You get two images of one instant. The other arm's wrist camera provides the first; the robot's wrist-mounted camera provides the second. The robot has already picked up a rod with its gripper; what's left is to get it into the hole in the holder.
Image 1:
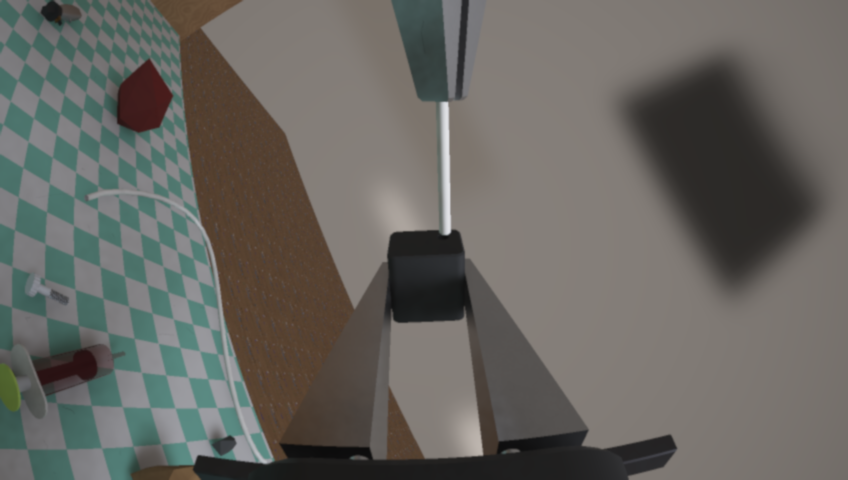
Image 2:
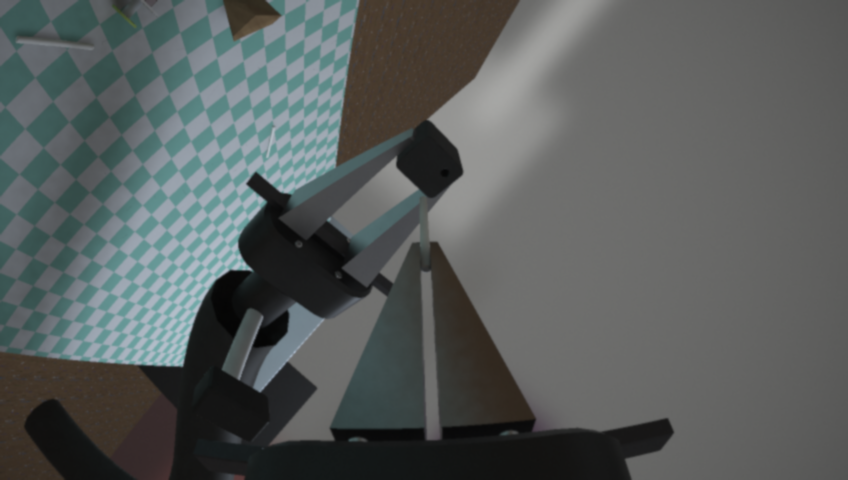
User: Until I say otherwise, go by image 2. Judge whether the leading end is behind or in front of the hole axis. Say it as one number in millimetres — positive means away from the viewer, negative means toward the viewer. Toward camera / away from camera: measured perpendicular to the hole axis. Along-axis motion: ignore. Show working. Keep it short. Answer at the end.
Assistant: Image 2: leading end at [423, 198], hole at [445, 173]
Image 1: leading end at [444, 233], hole at [442, 236]
Let g be the gap along the axis, d the offset away from image 2's camera, and s the offset to the right in image 2
s ≈ -13.1 mm
In image 2 it looks 11.7 mm out along the axis: 0.42 g + 0.91 d + 0.06 s = 11.7
In image 1 it looks 1.2 mm out along the axis: 0.91 g - 0.23 d + 0.34 s = 1.2
Solving: g = 8.7 mm, d = 9.7 mm
Final answer: 9.7
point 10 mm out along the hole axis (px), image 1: [442, 214]
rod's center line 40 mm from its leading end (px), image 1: [442, 125]
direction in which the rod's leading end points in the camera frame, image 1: [0.03, 0.90, 0.43]
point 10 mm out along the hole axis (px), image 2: [446, 181]
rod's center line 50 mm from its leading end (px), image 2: [425, 253]
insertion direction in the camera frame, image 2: [-0.04, -0.56, 0.82]
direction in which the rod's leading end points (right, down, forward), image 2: [-0.04, -0.56, 0.82]
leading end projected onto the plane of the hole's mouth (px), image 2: [422, 191]
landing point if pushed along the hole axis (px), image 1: [445, 254]
